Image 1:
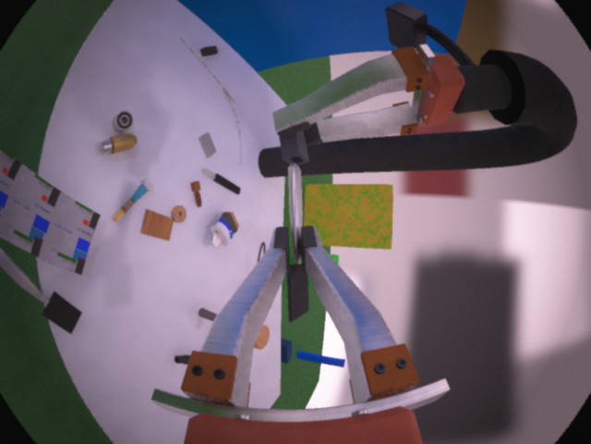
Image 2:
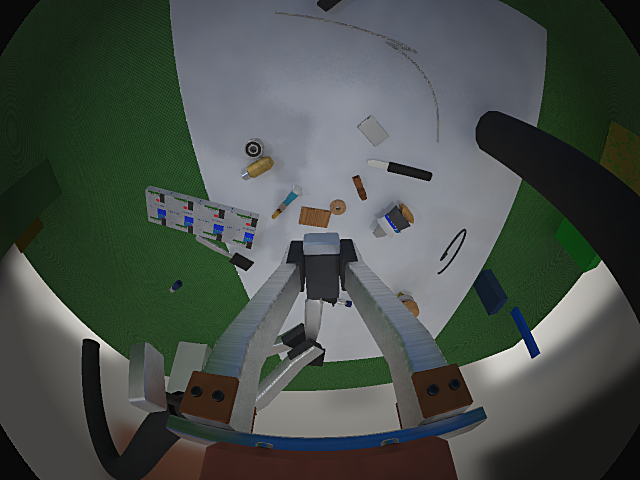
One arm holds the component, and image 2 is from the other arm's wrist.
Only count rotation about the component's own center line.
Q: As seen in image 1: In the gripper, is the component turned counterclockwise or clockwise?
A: counterclockwise
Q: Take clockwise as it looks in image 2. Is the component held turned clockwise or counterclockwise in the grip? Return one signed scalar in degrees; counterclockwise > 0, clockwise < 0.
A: -26
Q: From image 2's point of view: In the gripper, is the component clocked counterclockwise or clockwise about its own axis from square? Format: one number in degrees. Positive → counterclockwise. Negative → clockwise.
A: -26
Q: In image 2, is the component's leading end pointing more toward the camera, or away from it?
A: toward
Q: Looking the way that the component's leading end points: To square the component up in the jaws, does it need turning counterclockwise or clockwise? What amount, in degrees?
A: clockwise, 26 degrees
